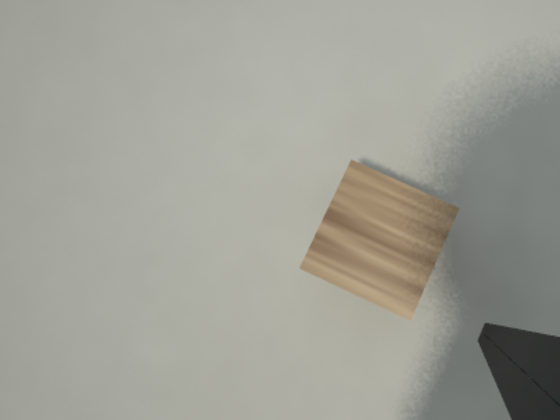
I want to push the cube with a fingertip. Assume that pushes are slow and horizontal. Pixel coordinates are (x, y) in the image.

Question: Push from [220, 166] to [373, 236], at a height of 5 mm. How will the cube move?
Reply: It slides along with almost no turn.
